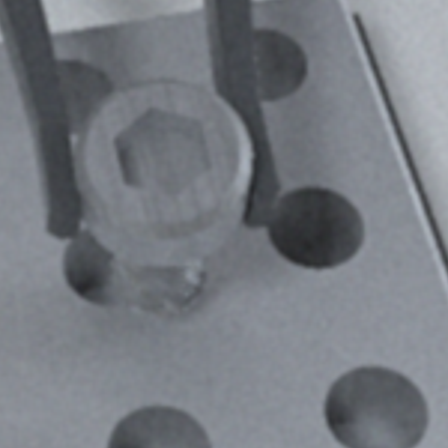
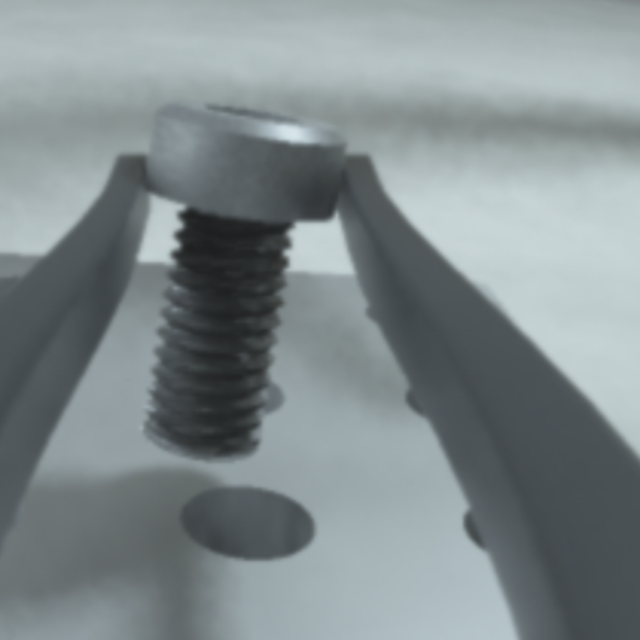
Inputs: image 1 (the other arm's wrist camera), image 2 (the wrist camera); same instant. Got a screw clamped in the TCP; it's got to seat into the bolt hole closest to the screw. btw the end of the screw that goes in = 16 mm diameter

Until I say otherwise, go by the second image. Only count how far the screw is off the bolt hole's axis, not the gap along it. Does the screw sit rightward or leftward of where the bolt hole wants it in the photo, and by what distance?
Leftward, 7.1 mm

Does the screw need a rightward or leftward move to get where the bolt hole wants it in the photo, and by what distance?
Rightward, 7.1 mm

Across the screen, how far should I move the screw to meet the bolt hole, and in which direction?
7.1 mm to the right

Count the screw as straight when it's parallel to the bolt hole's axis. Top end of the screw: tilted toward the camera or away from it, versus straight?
Away

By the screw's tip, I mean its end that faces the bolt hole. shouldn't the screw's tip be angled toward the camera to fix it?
no

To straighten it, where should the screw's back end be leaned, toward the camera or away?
It should be leaned toward the camera.

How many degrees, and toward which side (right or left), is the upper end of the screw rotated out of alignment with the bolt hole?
4° to the right

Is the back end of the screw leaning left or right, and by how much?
Right, 4°

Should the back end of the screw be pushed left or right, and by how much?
Left, 4°

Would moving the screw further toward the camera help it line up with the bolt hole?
Yes

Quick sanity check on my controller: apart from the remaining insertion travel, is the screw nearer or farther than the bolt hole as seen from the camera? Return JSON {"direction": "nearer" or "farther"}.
{"direction": "farther"}
